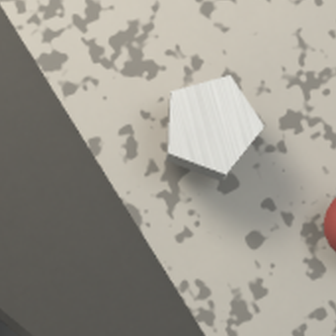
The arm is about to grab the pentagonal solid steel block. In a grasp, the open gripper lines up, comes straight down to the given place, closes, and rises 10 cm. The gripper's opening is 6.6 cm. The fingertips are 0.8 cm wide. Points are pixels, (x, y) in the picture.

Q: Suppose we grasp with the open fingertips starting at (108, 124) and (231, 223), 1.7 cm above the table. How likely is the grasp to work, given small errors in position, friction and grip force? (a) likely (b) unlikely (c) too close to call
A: b
